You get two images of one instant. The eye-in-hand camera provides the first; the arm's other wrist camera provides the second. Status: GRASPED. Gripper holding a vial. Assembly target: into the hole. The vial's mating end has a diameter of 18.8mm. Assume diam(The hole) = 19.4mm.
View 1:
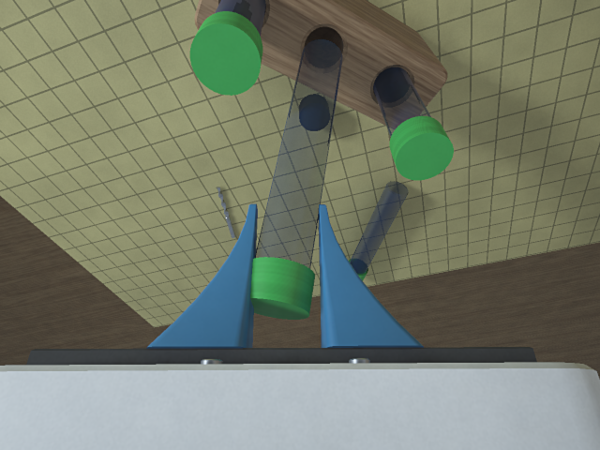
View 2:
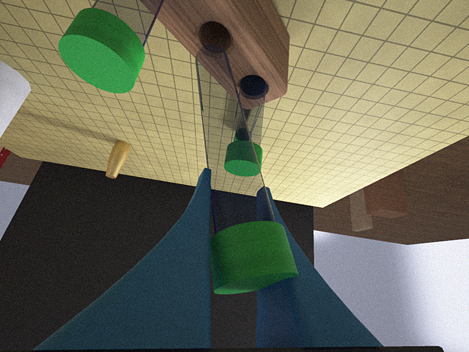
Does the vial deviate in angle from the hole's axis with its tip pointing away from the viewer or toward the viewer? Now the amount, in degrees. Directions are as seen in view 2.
16.8 deg away
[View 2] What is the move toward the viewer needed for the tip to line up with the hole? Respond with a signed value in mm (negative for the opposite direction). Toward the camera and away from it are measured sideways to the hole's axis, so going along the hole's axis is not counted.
+2
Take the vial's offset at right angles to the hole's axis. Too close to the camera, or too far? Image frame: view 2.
Too far.
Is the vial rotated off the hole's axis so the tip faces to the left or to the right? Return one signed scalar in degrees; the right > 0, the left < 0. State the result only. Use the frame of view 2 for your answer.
-12.0
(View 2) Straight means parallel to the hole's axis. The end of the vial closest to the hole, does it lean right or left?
It leans left.
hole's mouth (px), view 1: (324, 49)
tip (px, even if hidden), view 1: (322, 56)
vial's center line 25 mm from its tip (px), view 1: (314, 96)
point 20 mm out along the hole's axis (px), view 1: (326, 65)
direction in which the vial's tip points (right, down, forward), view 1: [0.16, -0.88, 0.45]
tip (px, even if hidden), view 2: (211, 61)
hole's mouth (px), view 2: (214, 40)
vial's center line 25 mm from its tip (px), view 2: (216, 85)
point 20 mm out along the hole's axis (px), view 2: (208, 64)
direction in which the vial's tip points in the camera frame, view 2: [-0.17, -0.81, 0.57]
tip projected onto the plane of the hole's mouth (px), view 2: (215, 44)
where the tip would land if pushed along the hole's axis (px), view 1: (320, 45)
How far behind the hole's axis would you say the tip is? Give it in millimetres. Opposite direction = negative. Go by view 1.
-2
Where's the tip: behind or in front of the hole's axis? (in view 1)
in front
